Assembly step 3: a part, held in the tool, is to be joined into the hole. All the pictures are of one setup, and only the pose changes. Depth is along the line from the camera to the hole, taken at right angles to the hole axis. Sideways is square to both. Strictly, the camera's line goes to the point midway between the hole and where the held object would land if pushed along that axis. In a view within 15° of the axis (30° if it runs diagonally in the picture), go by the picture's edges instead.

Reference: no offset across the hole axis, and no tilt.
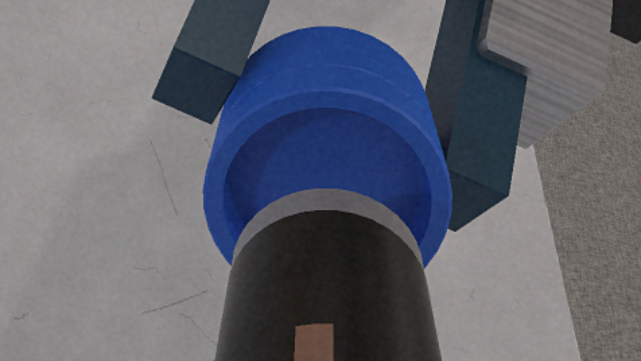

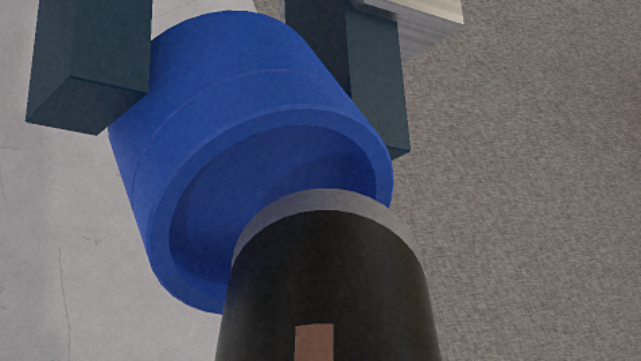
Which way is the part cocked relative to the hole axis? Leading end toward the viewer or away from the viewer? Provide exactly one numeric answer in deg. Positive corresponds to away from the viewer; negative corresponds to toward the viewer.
20
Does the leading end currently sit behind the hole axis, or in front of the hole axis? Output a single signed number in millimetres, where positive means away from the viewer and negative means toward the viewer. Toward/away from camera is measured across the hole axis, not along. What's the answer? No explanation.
1.1

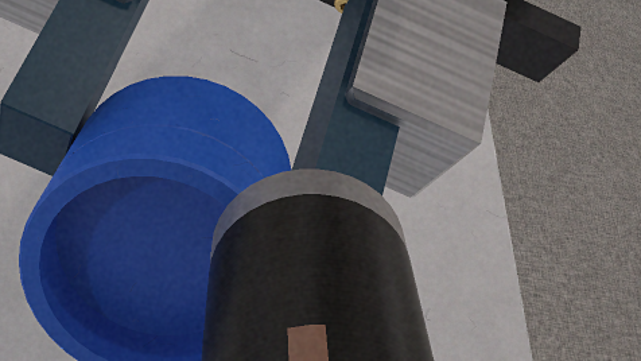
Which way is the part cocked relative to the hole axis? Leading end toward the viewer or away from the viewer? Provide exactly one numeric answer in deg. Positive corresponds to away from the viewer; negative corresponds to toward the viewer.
-5
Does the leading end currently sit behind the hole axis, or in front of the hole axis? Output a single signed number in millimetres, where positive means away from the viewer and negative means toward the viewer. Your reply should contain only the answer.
-9.4

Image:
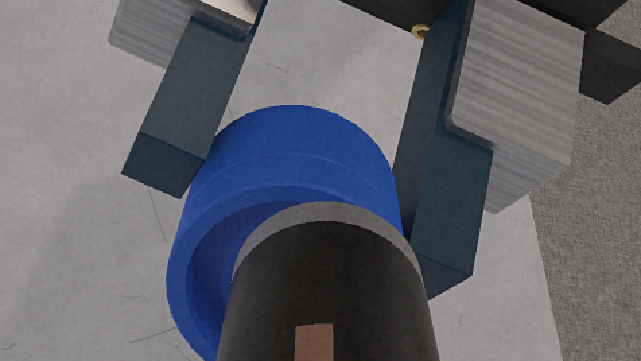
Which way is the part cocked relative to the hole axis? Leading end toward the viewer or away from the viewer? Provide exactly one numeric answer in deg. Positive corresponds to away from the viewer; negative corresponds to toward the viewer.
4
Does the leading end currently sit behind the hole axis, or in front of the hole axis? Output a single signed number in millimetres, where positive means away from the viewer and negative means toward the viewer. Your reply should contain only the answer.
-9.3

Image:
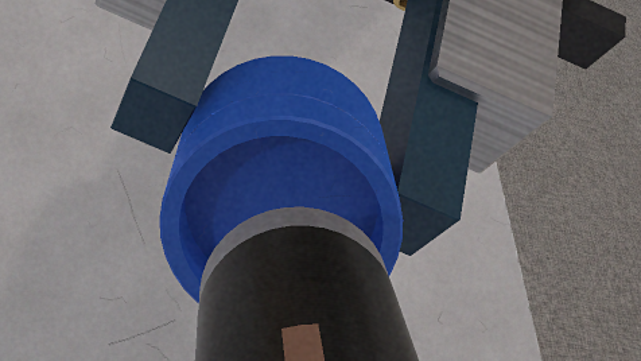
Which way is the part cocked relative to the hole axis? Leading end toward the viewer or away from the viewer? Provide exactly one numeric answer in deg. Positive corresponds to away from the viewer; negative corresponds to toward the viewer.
3
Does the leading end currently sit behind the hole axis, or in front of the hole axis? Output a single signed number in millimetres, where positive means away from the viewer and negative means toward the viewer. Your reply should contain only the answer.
-1.1

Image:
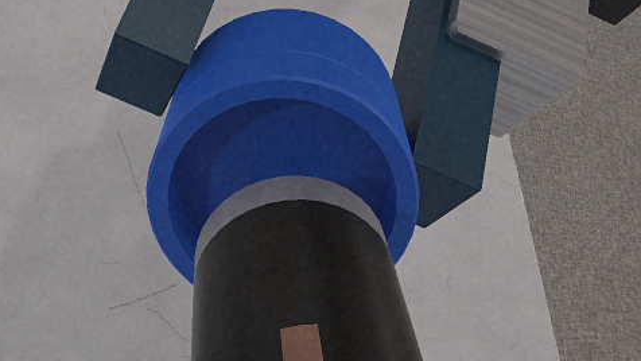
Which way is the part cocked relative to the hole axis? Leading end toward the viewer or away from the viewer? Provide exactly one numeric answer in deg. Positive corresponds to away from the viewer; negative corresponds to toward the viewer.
-3
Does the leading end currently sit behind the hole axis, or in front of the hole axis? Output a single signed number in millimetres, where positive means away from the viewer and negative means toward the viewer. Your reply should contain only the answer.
3.1
